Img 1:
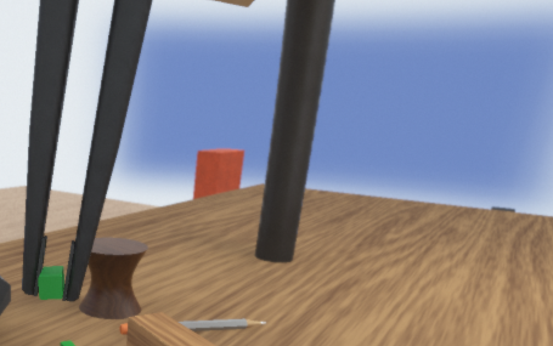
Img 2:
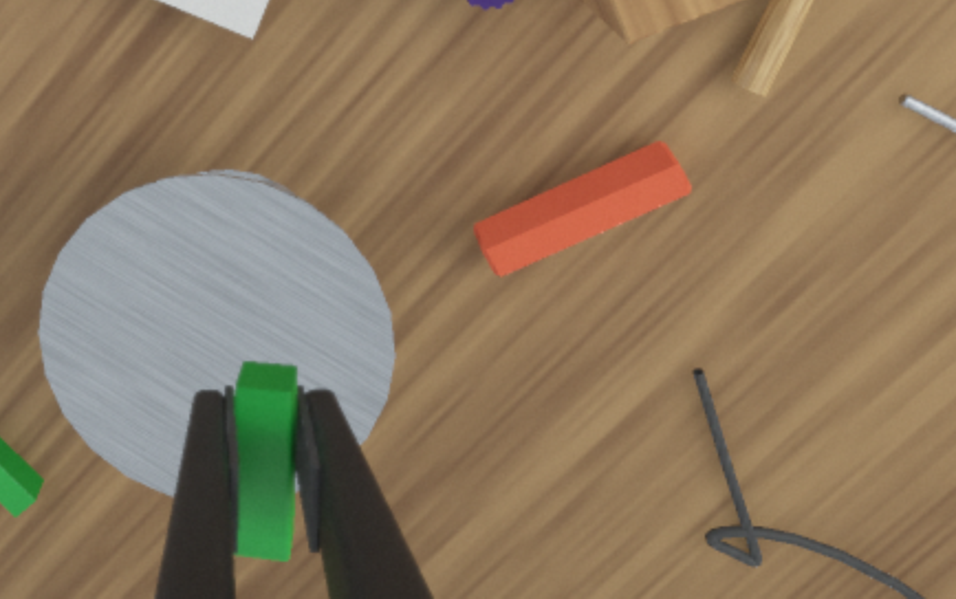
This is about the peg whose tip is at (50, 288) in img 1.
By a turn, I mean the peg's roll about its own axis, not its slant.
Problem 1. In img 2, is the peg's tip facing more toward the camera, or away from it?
away
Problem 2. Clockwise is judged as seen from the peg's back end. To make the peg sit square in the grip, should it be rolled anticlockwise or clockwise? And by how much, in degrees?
anticlockwise, 12 degrees
